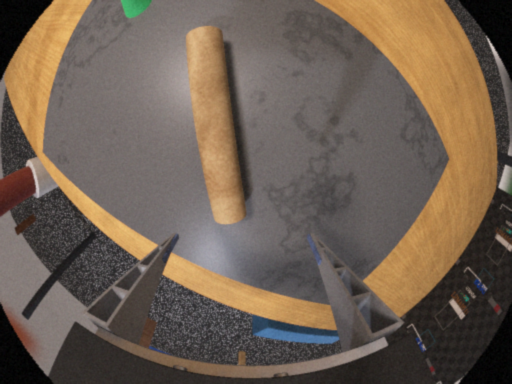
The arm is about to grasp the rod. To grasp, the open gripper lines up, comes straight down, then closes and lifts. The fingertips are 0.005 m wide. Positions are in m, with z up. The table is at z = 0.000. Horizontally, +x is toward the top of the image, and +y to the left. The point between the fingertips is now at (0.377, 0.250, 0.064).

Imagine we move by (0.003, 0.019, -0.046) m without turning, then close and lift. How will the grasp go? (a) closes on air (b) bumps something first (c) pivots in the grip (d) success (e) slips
d

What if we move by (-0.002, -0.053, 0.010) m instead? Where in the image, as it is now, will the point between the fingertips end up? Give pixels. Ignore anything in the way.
(314, 246)

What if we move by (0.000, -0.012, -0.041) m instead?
(256, 211)

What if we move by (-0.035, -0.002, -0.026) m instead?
(246, 250)

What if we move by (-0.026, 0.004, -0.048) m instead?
(241, 230)

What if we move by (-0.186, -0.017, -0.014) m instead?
(259, 325)

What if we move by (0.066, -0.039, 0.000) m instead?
(302, 146)

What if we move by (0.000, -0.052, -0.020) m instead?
(304, 222)
